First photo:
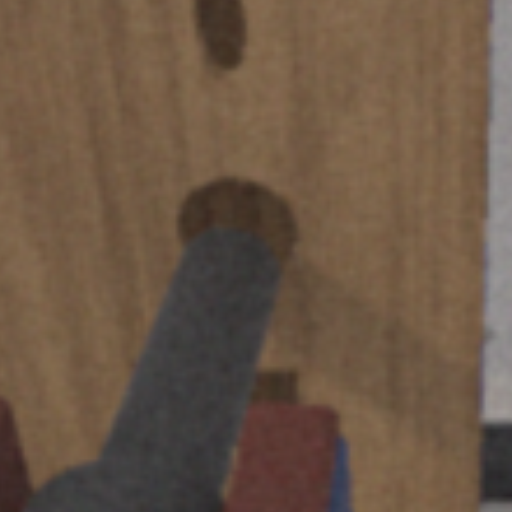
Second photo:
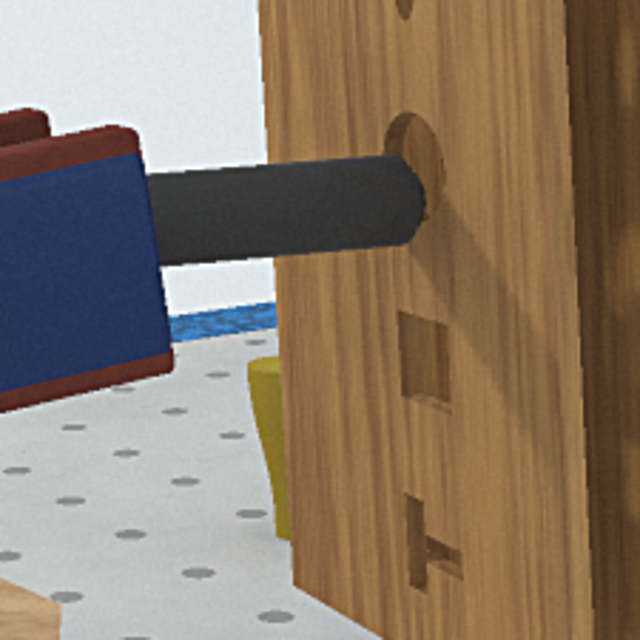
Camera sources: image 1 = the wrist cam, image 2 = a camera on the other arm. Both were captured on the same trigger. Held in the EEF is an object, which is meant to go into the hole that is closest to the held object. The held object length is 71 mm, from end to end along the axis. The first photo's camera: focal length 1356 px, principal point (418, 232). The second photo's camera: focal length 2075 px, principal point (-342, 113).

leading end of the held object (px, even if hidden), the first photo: (232, 264)
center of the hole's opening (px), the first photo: (237, 231)
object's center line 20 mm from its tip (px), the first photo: (195, 375)
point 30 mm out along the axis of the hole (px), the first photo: (178, 415)
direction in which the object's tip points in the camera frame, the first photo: [0.05, -0.49, 0.87]
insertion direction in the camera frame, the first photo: [0.05, -0.52, 0.85]
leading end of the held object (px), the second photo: (409, 198)
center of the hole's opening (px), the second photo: (413, 166)
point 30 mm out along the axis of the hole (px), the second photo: (172, 195)
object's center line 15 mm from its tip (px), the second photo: (290, 208)
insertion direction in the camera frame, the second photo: [0.98, -0.10, 0.19]
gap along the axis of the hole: 0.3 mm
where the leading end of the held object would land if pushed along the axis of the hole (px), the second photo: (411, 198)
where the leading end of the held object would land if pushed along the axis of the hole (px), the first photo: (233, 263)
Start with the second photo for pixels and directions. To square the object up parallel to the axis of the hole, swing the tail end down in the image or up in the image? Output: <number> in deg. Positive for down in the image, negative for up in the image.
2
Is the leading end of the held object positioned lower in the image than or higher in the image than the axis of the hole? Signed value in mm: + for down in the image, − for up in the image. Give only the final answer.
3.7
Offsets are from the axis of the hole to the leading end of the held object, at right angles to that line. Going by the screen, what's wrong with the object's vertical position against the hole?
It's low
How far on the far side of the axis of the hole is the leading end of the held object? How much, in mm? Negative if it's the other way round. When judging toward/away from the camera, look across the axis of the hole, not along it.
1.4
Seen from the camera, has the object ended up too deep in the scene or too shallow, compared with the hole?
Too deep
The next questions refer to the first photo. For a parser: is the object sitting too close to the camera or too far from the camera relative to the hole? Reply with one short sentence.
It is too far from the camera.
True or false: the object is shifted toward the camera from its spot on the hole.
False
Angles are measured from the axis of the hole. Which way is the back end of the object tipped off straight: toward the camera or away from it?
The back end is tipped toward the camera.
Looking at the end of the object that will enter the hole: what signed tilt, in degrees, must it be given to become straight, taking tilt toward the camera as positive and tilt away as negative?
2°
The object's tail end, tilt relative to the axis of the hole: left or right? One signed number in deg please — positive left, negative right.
1
